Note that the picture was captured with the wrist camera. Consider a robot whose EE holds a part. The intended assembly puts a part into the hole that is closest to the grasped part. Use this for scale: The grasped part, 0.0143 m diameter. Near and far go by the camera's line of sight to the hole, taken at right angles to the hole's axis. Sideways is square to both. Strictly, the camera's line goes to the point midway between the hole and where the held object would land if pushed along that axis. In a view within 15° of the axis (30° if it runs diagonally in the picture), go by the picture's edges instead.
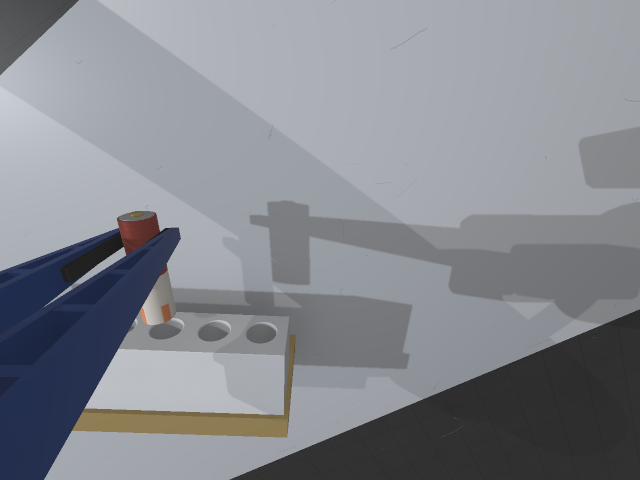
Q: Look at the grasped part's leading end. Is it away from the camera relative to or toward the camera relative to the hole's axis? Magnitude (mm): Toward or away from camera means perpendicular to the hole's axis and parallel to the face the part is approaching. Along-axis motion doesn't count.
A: 2 mm toward
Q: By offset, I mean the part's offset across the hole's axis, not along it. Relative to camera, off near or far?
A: Near
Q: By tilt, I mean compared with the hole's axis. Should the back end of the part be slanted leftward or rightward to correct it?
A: It should be slanted rightward.
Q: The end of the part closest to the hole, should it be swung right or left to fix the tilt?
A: It should be swung left.
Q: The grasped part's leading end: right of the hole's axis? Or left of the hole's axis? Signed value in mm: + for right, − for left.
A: -2
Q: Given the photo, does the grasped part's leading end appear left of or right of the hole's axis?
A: left
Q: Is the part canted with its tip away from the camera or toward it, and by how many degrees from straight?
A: Tip toward the camera, 2°
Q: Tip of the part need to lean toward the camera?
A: No
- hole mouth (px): (166, 328)
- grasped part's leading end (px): (160, 315)
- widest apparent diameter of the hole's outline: 34 px
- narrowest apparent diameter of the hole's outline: 18 px
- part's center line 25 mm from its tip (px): (149, 269)
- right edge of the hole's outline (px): (183, 323)
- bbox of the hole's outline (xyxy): [149, 318, 183, 338]
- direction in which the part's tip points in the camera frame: [-0.01, 0.92, 0.38]
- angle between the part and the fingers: 90°
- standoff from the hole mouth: 10 mm
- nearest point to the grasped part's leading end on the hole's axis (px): (164, 312)
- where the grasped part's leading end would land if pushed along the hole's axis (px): (163, 332)
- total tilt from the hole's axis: 3°
